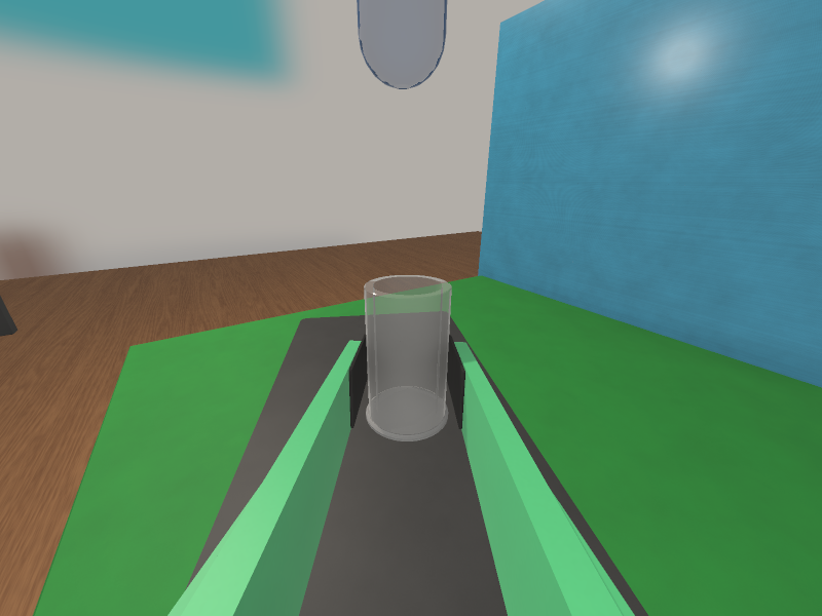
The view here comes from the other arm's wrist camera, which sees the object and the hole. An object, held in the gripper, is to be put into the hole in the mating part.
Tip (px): (402, 86)
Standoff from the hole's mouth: 66.9 mm
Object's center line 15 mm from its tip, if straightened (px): (402, 29)
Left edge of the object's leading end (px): (394, 86)
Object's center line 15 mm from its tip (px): (402, 29)
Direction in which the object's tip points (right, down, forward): [0.00, 0.94, 0.34]
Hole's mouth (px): (407, 284)
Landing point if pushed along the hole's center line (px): (402, 286)
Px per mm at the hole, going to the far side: 0.7
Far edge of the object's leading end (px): (402, 89)
